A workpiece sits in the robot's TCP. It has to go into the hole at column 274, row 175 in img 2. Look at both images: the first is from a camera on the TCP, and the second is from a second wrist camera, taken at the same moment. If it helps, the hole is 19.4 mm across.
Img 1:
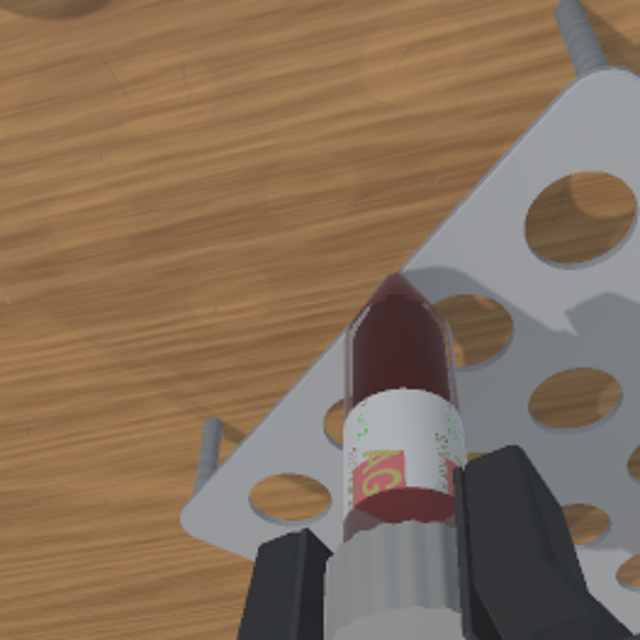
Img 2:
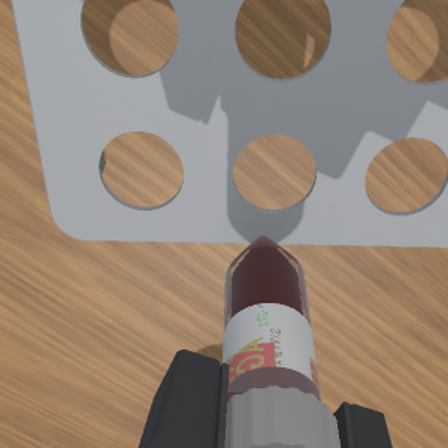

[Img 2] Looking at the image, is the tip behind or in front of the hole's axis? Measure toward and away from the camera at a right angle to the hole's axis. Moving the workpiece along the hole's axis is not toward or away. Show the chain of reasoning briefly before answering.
Img 2: tip at (263, 243), hole at (274, 175)
Img 1: tip at (395, 283), hole at (463, 335)
Let g be the gap along the axis, d the offset away from img 2's camera, and s the offset to the right in img 2
s ≈ -3.9 mm
In img 2 it looks 16.0 mm out along the axis: 0.43 g + 0.9 d + 0.03 s = 16.0
In img 1 it looks -10.9 mm out along the axis: 0.64 g - 0.49 d + 0.58 s = -10.9
Solving: g = 0.2 mm, d = 17.8 mm
So: Behind
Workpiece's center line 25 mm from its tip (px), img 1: (400, 376)
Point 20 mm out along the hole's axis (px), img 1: (472, 408)
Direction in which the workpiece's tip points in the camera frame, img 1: [-0.02, -0.74, 0.67]
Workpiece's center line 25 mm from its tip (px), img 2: (266, 303)
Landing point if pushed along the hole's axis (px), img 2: (263, 243)
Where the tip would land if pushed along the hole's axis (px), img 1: (395, 282)
